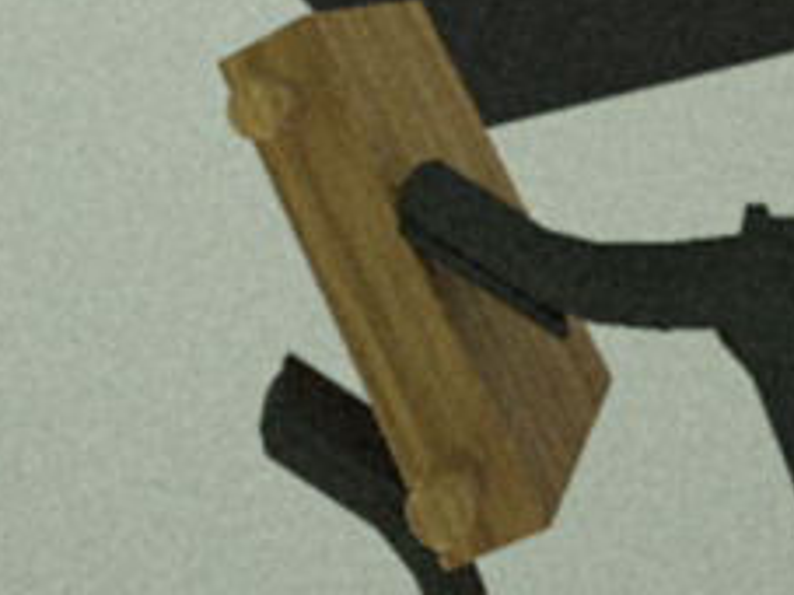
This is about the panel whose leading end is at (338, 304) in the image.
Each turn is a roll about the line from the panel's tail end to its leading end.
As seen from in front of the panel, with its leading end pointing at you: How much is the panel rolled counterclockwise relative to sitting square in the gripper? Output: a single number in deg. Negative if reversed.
-27
